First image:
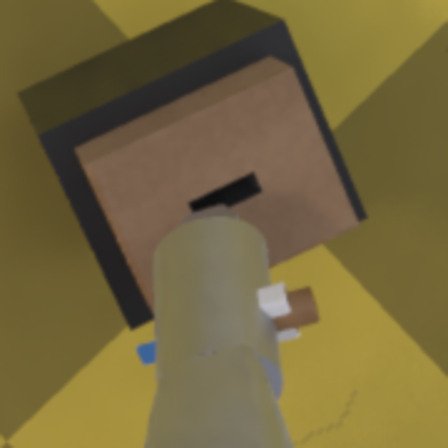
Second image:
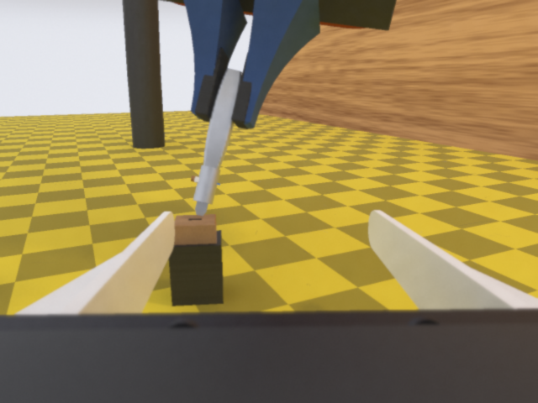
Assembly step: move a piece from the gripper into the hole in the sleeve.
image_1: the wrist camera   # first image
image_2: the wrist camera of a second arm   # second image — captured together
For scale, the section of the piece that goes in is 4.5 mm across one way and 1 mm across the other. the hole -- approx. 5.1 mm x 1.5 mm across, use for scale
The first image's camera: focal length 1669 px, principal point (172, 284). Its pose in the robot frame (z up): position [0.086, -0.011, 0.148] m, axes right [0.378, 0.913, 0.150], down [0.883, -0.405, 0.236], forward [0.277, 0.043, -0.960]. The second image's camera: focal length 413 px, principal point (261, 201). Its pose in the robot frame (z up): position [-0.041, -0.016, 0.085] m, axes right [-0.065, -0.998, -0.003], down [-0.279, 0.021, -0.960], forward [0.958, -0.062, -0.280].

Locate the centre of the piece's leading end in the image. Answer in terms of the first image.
(206, 212)
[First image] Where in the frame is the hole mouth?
(225, 197)
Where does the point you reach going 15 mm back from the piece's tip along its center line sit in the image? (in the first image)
(216, 346)
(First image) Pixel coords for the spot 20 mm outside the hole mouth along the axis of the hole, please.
(286, 260)
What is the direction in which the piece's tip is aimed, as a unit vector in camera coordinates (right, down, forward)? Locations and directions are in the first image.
[-0.03, -0.59, 0.80]
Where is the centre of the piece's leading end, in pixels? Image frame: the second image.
(199, 215)
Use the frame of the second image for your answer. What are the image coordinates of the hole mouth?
(195, 219)
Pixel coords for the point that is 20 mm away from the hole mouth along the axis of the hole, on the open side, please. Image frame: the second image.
(192, 169)
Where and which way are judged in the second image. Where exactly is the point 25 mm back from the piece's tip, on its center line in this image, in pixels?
(214, 154)
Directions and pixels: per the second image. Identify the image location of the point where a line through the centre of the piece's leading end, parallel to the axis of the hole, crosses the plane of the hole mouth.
(199, 219)
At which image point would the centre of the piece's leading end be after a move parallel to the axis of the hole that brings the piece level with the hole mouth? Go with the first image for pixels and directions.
(202, 208)
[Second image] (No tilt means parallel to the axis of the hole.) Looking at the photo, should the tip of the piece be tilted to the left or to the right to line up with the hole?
To the right.
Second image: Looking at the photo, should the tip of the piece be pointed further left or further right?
It should be pointed further right.
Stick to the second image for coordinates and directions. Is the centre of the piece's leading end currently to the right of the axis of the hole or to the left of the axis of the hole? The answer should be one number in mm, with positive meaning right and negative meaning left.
+1.8
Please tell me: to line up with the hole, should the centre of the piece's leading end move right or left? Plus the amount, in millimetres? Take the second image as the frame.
1.8 mm left
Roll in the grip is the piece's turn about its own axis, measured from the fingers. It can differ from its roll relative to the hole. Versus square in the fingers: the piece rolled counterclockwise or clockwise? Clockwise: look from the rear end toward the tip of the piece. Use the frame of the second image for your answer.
Counterclockwise
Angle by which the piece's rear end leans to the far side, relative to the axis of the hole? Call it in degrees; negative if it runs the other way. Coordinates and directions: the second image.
+17
